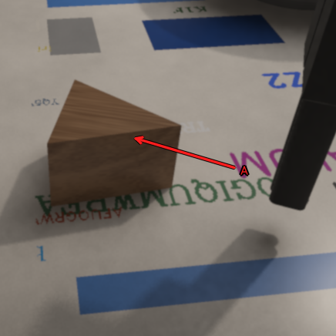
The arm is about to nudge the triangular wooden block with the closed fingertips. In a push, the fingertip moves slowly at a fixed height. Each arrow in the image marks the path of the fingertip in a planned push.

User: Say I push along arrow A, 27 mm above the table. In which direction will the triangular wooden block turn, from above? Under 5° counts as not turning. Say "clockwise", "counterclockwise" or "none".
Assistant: counterclockwise
